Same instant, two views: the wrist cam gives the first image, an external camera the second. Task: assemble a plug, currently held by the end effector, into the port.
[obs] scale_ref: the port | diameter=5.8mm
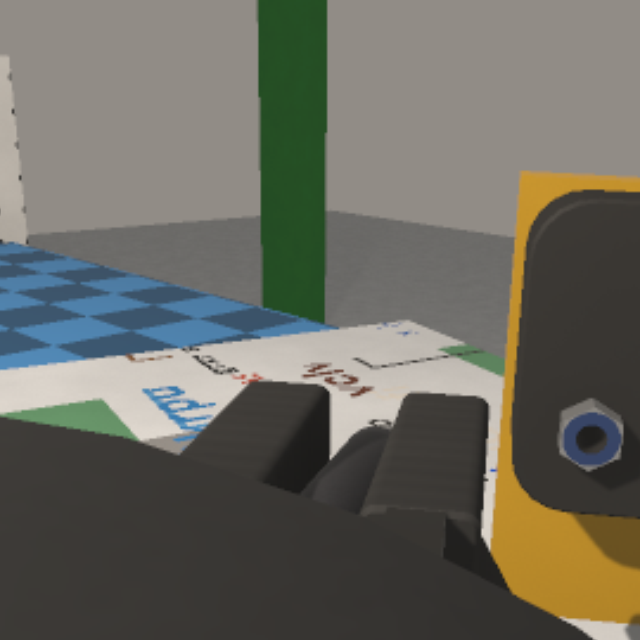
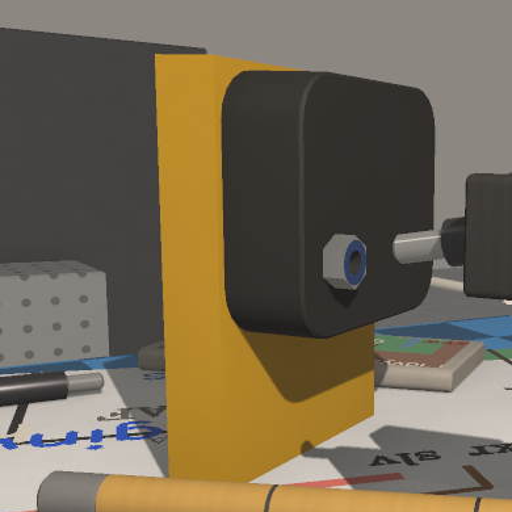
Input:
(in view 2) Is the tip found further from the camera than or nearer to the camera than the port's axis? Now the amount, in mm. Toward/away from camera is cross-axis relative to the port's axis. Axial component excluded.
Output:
nearer, 35 mm
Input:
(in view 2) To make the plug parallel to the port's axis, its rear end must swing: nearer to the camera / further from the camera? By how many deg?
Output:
further, 1°
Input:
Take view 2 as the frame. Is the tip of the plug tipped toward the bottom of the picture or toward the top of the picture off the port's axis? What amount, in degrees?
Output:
down, 10°
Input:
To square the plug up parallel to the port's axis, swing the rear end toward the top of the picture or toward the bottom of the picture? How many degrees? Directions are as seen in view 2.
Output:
down, 10°
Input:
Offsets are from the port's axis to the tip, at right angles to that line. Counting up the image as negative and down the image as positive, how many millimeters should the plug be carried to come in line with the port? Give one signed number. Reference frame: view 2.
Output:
+3 mm
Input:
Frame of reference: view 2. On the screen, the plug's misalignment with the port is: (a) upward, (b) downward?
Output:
(a) upward
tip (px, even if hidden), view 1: x=386, y=441
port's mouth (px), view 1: x=591, y=439
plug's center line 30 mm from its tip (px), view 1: x=350, y=496
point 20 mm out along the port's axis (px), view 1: x=603, y=486
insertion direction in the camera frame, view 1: [0.09, -0.30, 0.95]
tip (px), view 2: x=397, y=249
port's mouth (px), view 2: x=355, y=262
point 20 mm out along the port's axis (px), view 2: x=435, y=268
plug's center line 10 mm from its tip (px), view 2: x=445, y=243
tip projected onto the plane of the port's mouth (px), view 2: x=270, y=240
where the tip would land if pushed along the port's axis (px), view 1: x=407, y=385
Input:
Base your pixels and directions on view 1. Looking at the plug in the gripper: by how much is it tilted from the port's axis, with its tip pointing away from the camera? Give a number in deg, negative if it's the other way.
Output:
10
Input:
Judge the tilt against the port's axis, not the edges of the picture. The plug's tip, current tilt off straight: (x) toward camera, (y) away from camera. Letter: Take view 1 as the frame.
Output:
y
